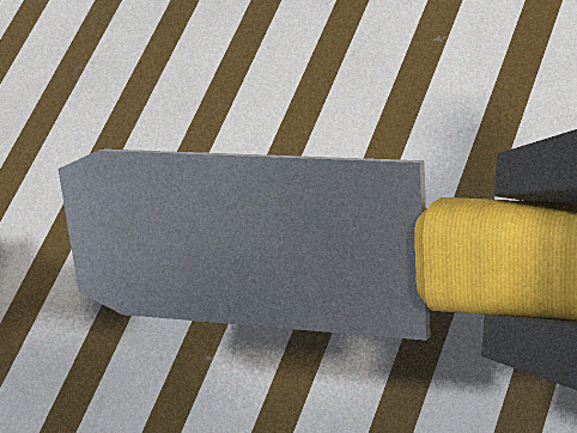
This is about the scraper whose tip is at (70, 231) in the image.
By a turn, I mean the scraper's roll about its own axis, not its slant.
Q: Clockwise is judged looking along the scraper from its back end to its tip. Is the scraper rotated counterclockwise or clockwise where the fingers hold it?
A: counterclockwise
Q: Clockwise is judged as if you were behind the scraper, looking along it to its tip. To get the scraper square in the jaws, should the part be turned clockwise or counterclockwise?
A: clockwise
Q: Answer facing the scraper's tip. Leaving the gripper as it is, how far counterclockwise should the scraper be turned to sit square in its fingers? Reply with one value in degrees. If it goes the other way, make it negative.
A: 17.5
